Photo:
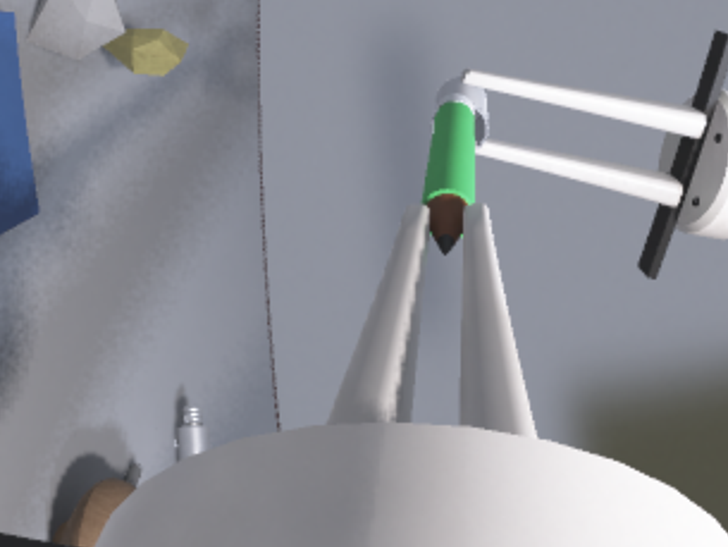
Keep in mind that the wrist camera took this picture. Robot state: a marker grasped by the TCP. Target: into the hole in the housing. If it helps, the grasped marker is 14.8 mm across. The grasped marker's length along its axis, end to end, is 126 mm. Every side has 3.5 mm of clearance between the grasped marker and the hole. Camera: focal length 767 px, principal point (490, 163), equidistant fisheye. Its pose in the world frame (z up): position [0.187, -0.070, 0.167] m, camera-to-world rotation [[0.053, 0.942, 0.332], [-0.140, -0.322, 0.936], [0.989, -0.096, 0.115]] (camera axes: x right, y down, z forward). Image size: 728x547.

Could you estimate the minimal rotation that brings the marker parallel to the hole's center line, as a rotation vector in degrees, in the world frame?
[0, 0, 0]
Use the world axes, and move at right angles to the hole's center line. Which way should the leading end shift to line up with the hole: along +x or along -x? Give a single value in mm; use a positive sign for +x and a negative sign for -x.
12.5
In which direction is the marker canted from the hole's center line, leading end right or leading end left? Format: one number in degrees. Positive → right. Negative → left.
0
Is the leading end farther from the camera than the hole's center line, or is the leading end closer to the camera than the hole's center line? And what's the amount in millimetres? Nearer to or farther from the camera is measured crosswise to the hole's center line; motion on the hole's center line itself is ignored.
closer, 12.3 mm
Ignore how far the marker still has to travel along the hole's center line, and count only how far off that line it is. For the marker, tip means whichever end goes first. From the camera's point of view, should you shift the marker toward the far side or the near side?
The far side
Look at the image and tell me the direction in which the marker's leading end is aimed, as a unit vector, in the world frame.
[0.00, 0.99, 0.12]
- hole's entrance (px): (459, 129)
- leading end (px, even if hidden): (455, 111)
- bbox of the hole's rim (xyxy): [433, 104, 485, 153]
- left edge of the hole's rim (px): (433, 127)
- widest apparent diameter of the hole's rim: 52 px
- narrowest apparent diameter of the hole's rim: 49 px
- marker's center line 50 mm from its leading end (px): (452, 151)
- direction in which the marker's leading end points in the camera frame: [-0.02, -0.33, 0.94]
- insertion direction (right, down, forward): [-0.02, -0.33, 0.94]
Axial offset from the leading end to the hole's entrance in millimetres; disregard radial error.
Hard to tell from this far: about 1 to 35 mm. A closer look would settle it.
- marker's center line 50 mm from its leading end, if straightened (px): (452, 151)
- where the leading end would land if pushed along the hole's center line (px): (455, 100)
